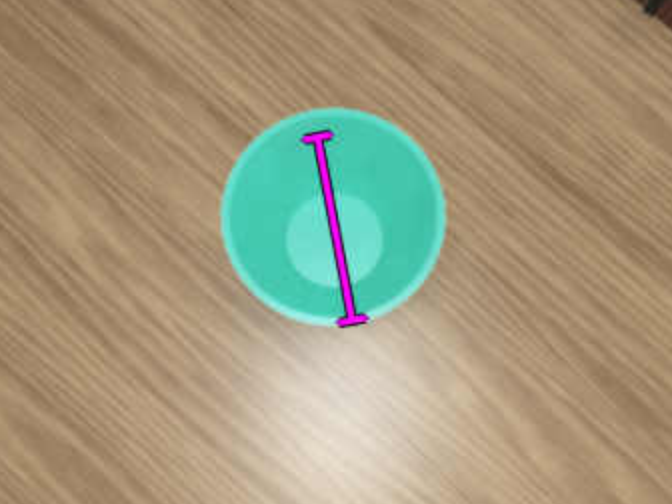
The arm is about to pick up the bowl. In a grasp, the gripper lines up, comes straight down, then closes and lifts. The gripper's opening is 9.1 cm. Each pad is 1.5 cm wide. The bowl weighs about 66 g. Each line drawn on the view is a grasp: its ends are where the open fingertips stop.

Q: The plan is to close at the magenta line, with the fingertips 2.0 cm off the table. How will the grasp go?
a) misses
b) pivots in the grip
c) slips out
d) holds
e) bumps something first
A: e
